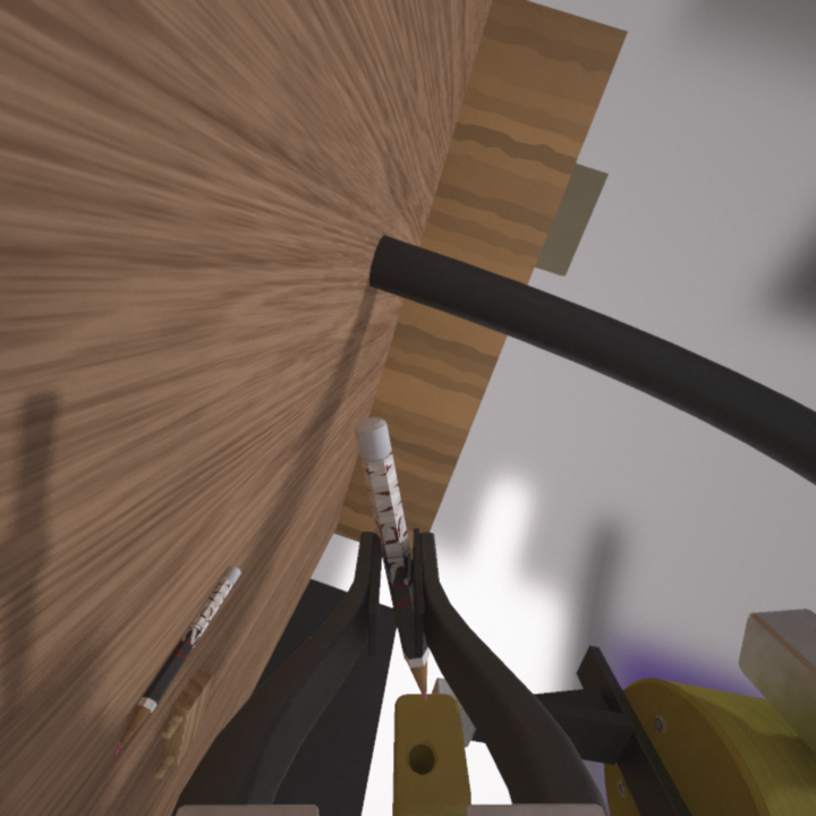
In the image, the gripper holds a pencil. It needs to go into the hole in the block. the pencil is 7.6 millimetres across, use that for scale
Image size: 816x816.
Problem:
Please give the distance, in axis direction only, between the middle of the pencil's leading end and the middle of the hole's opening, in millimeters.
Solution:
27.4 mm
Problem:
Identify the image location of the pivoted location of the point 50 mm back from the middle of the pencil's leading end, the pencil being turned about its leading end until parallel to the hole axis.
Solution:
(432, 556)
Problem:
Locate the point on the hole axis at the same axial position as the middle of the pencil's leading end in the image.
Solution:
(424, 693)
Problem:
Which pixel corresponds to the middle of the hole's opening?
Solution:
(421, 756)
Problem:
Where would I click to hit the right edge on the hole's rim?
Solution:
(435, 758)
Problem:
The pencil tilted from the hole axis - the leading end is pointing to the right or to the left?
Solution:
Right
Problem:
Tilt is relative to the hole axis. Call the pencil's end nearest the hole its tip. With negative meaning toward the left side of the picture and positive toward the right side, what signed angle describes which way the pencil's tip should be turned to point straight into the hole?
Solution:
-10.4°
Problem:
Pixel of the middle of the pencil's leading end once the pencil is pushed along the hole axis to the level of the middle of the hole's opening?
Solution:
(422, 763)
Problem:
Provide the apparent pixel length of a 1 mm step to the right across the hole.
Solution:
3.1
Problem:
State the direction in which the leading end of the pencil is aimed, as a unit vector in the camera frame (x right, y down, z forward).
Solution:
[0.16, 0.94, 0.29]
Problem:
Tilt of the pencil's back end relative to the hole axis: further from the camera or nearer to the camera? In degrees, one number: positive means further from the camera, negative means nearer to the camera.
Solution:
-1.3
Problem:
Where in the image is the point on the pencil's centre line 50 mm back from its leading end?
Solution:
(397, 559)
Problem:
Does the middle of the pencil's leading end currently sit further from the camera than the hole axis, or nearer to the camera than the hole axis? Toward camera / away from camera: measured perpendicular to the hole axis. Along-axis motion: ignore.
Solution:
Nearer
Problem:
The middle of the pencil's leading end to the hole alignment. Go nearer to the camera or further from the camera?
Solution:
Further
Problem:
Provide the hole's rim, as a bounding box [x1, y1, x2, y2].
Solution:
[408, 742, 435, 772]
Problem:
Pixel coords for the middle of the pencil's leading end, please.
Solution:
(425, 699)
